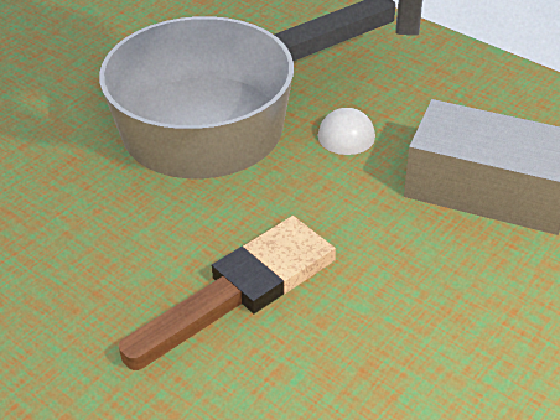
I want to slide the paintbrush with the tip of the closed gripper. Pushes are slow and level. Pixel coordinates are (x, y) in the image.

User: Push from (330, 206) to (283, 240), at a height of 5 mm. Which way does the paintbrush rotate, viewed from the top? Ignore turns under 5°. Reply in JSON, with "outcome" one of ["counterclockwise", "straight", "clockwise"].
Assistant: {"outcome": "straight"}
